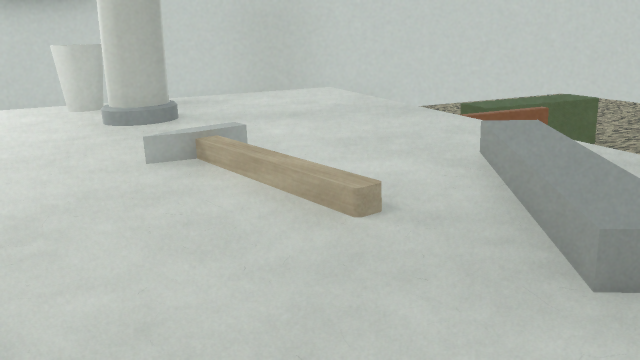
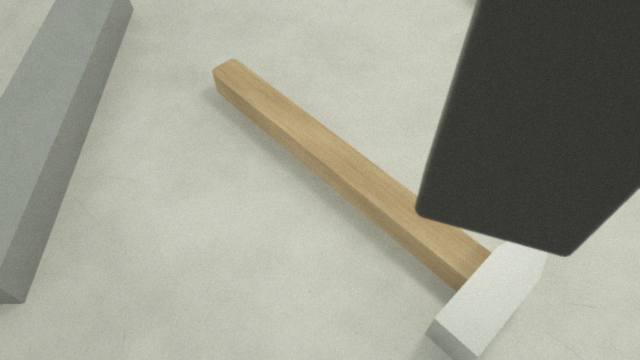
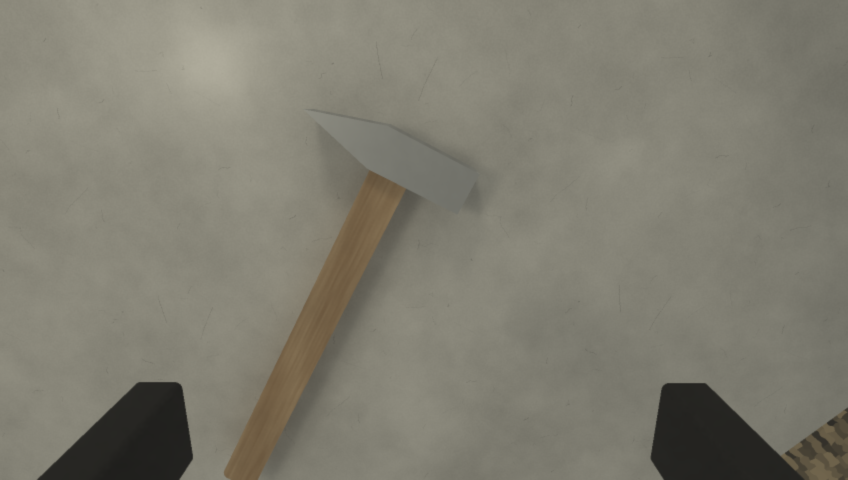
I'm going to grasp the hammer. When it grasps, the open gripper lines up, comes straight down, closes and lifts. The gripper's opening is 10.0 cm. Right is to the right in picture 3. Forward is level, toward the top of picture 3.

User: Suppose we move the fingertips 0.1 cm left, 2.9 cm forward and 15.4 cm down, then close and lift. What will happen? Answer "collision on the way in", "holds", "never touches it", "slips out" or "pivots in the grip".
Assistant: holds

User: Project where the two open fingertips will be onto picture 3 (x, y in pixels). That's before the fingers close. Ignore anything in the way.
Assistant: (322, 180) and (517, 181)
